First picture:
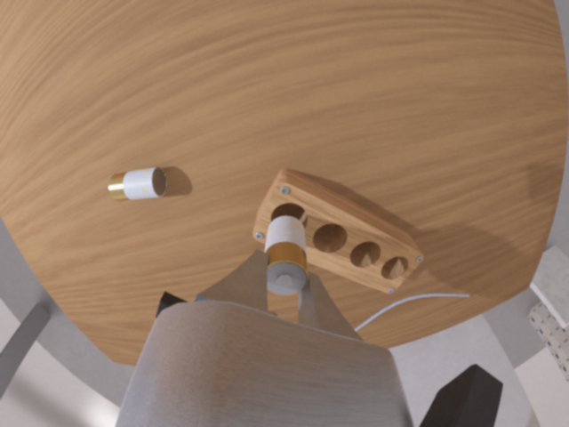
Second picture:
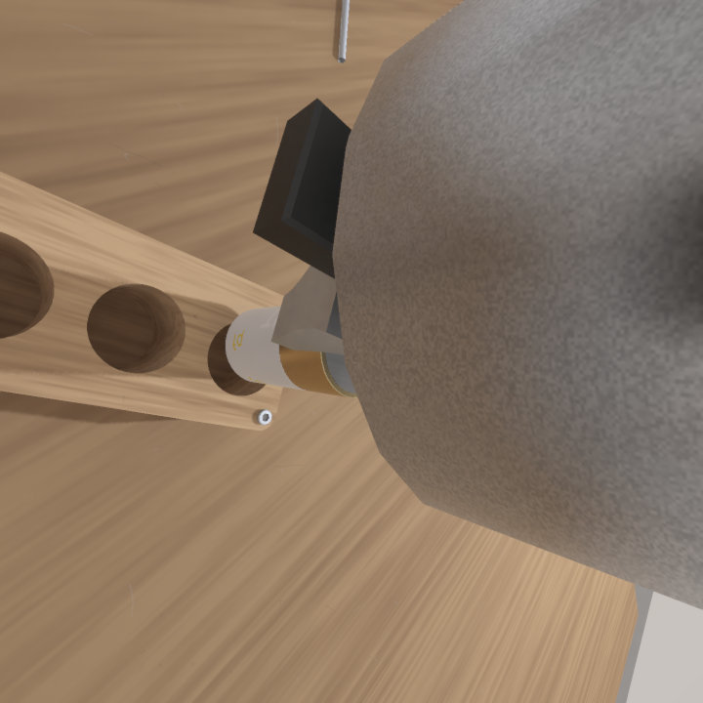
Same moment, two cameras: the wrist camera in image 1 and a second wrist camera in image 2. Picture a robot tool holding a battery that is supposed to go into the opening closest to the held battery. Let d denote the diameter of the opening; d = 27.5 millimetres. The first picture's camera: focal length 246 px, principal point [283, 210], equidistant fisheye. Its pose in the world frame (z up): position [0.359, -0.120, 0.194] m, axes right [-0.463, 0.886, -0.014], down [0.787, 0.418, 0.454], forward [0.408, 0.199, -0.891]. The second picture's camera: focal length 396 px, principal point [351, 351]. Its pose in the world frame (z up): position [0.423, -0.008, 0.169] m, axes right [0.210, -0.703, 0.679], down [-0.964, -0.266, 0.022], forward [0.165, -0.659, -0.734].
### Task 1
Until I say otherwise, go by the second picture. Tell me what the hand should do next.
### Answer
Move the battery 5.0 mm down in the image and 0.8 mm toward the camera. Then guide it straight in.
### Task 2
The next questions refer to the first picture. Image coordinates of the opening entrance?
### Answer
[289, 219]
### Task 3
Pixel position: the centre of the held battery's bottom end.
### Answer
[286, 231]
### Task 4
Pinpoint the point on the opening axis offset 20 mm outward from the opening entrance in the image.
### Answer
[289, 234]
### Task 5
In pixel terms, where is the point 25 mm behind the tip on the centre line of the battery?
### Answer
[285, 252]
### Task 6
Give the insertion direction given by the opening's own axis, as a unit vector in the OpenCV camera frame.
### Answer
[0.01, -0.45, 0.89]
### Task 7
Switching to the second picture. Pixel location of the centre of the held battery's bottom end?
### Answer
[259, 345]
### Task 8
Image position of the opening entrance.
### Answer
[244, 358]
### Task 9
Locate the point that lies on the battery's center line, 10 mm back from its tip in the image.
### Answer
[275, 346]
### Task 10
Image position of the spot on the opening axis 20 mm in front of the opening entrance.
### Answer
[273, 360]
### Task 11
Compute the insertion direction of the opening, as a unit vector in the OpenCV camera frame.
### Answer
[-0.68, -0.02, 0.73]
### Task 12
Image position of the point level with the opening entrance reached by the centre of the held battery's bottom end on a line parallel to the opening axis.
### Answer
[246, 345]
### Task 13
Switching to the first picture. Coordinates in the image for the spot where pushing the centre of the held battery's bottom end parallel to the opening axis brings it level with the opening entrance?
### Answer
[286, 225]
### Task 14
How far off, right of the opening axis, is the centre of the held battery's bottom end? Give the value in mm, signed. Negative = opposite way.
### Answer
-2.1
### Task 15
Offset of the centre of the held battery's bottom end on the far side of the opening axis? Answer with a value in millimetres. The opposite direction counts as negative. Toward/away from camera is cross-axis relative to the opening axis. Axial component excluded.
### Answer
4.6
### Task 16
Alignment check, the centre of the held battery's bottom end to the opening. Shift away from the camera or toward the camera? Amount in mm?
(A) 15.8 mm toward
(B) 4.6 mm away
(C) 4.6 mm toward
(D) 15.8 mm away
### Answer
C
